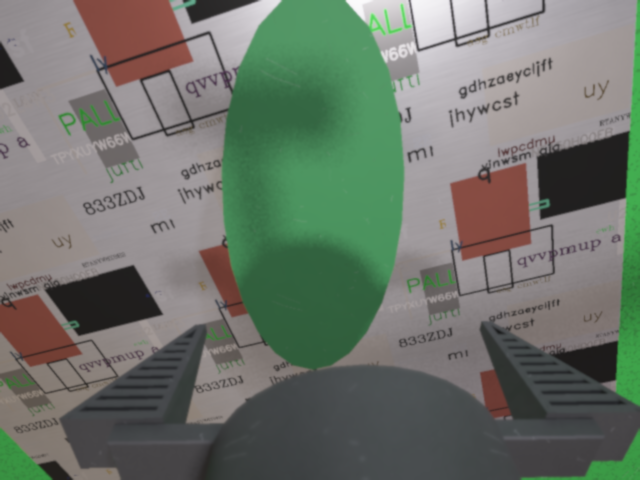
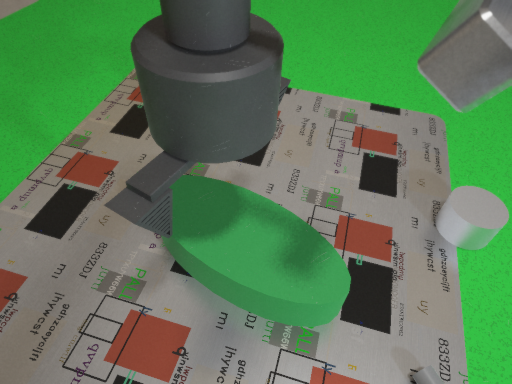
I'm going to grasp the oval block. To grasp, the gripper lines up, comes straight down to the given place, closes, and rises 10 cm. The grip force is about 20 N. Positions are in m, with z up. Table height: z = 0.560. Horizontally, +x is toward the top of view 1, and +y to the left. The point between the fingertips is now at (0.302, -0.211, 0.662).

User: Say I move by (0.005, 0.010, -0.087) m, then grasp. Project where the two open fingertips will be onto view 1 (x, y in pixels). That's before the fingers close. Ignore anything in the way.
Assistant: (221, 212) and (409, 211)

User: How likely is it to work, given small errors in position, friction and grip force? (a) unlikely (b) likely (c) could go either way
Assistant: b
